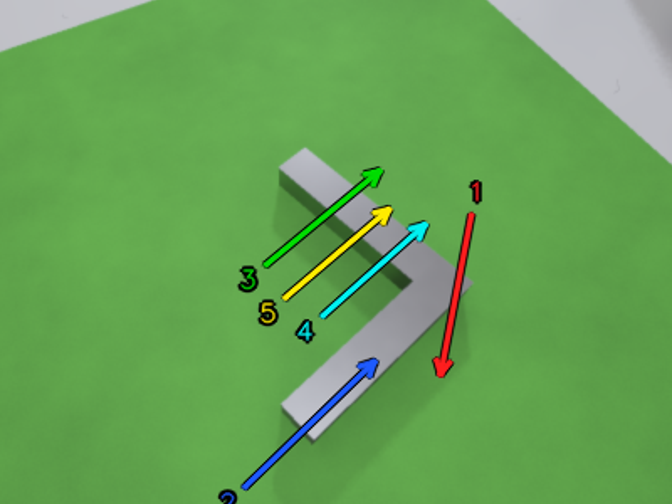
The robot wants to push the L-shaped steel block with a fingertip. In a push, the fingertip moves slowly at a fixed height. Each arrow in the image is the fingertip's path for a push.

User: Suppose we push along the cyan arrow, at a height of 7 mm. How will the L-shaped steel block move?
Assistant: It slides along with almost no turn.
